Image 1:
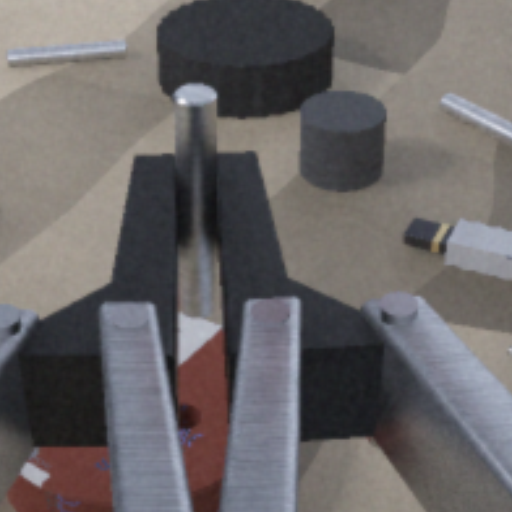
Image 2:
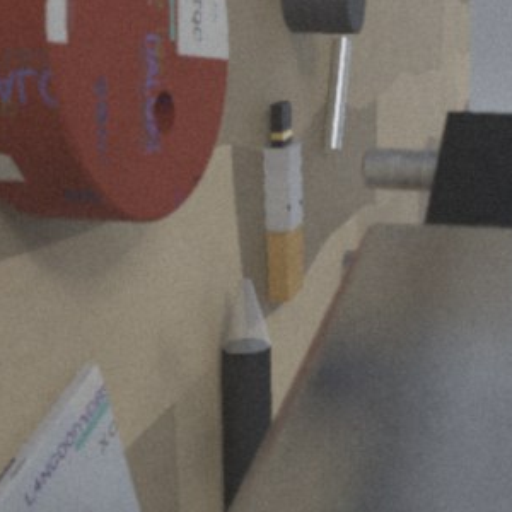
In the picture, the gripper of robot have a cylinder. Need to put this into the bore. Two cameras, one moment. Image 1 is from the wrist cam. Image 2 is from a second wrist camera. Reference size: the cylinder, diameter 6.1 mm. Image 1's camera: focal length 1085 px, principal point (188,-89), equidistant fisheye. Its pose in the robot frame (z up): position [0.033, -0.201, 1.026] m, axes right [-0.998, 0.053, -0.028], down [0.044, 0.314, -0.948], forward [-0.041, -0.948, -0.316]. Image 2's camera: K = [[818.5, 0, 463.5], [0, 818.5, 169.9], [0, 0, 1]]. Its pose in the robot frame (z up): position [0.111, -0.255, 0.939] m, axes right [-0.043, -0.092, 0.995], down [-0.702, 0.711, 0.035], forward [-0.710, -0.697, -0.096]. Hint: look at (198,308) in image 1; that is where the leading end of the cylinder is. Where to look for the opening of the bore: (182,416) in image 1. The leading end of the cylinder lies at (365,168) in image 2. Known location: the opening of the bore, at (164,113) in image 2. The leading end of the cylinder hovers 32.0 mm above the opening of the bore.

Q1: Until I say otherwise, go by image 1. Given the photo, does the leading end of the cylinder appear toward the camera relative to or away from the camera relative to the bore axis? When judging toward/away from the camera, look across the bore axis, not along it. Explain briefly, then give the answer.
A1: Image 1: leading end at (198,308), bore at (182,416)
Image 2: leading end at (365,168), bore at (164,113)
Let g be the gap along the axis, d the offset away from image 1's camera, and s the offset to the right in image 1
s ≈ 3.4 mm
In image 1 it looks 17.6 mm out along the axis: 0.7 g + 0.71 d - 0.01 s = 17.6
In image 2 it looks 7.0 mm across the axis (down is positive): -0.65 d + 0.76 s = 7.0
Solving: g = 32.1 mm, d = -6.8 mm
Answer: Toward

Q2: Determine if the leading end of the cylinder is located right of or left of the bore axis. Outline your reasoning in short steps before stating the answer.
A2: Leading end at (198,308), bore at (182,416)
Gap along the axis ≈ 32.0 mm
Pushed straight in, it lands at (202,442)
Its miss has a component of 19.0 px right
Scale that way ≈ 5.61 px/mm
Offset = 19.0 / 5.61 = 3.4 mm
Answer: Right

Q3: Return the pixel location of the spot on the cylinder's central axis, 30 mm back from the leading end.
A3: (196,150)

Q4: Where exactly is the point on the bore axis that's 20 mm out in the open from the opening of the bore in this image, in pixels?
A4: (179,336)

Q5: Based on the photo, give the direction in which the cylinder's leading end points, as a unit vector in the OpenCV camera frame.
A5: [0.02, 0.95, 0.32]

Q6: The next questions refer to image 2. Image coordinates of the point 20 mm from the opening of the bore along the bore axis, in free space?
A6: (292,117)

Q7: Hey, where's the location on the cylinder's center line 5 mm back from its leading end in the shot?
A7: (399,169)

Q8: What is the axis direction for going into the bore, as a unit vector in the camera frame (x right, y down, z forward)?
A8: [-0.99, -0.04, 0.10]

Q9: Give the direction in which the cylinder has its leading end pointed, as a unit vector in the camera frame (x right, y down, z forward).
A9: [-1.00, -0.04, 0.09]

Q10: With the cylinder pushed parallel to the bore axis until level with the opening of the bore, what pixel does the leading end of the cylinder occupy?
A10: (154,160)

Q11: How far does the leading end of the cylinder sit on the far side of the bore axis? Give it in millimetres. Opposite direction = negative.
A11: -2.8

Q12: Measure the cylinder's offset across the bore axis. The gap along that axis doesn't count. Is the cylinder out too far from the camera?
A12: No
